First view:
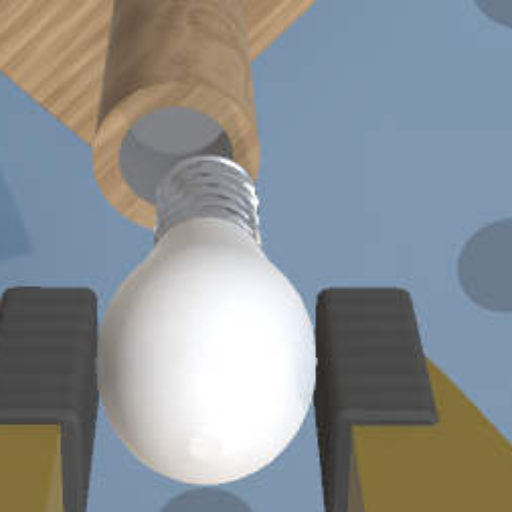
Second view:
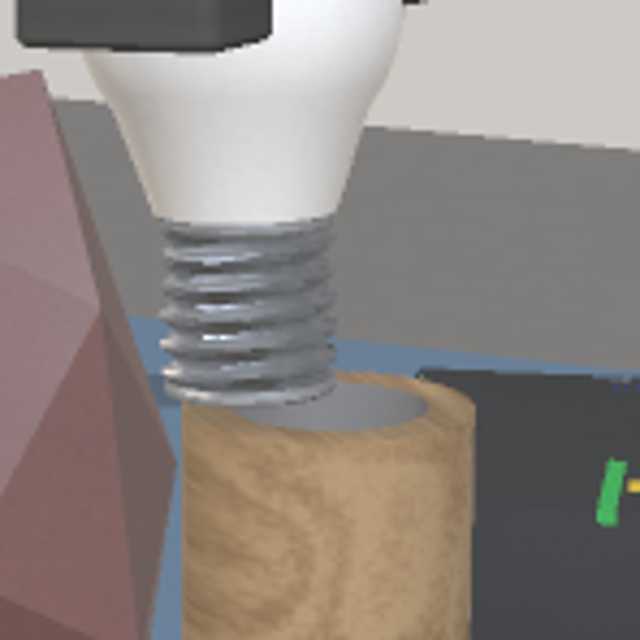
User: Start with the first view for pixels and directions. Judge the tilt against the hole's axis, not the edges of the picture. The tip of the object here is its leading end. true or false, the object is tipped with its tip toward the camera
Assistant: true
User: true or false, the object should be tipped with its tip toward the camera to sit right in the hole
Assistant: false
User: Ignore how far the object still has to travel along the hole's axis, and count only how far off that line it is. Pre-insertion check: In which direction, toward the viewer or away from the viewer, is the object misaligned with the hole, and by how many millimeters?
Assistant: Away from the viewer, 4.1 mm
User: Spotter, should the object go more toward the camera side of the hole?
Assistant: Yes
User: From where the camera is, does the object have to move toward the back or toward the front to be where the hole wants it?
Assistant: front
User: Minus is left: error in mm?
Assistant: 3.6 mm
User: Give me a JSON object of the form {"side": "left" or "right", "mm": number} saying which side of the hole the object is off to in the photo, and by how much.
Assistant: {"side": "right", "mm": 3.6}
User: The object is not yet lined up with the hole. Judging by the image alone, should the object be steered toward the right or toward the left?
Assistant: Toward the left
